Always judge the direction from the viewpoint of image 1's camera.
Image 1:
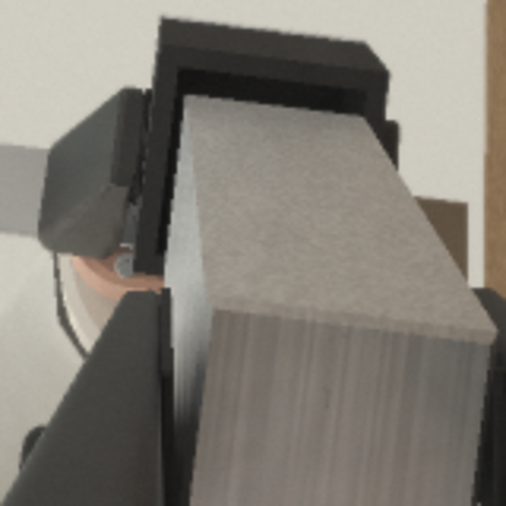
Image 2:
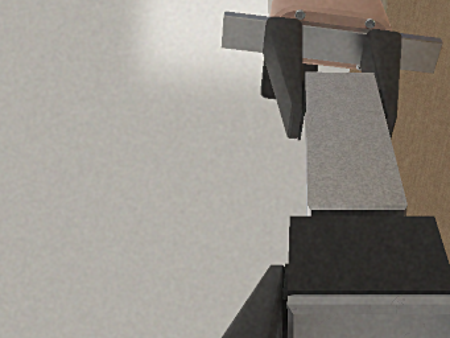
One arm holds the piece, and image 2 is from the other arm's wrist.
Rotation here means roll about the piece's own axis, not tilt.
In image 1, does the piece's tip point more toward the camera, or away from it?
away

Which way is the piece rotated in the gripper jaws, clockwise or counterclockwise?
clockwise

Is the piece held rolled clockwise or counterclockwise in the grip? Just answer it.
clockwise
